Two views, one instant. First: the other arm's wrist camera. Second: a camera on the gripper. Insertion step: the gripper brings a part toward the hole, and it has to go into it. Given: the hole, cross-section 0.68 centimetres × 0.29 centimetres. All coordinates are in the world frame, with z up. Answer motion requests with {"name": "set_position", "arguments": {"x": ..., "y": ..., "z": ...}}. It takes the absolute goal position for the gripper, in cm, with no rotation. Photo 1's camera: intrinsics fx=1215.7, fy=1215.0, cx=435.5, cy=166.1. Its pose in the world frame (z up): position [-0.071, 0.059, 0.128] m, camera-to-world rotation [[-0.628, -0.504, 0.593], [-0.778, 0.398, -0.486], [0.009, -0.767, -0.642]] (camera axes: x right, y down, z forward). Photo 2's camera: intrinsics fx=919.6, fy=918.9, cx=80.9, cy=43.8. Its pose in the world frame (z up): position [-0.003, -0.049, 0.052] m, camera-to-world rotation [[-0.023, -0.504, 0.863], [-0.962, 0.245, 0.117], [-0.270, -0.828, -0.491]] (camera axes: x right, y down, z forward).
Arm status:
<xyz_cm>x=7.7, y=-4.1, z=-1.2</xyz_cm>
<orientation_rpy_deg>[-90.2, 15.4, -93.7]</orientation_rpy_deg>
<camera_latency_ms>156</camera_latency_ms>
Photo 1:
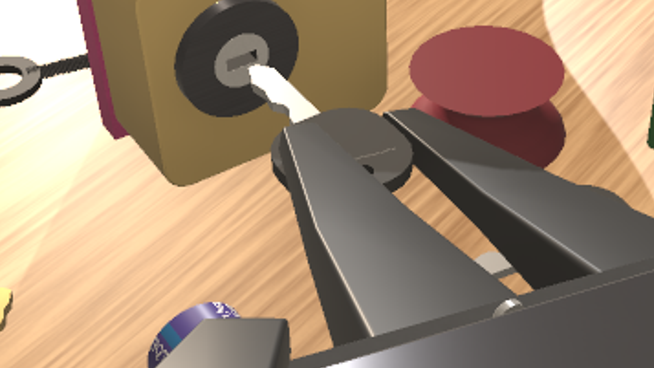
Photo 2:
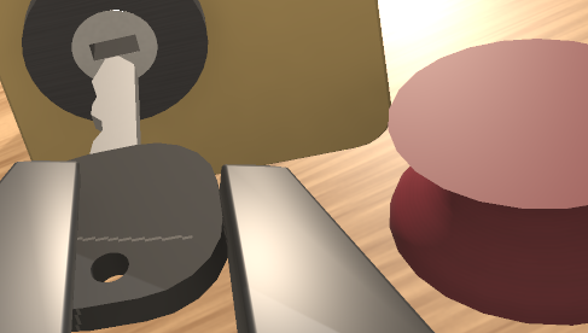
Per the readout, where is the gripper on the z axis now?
-1.2 cm
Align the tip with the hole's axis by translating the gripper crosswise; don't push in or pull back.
{"name": "set_position", "arguments": {"x": 7.7, "y": -4.1, "z": -1.2}}
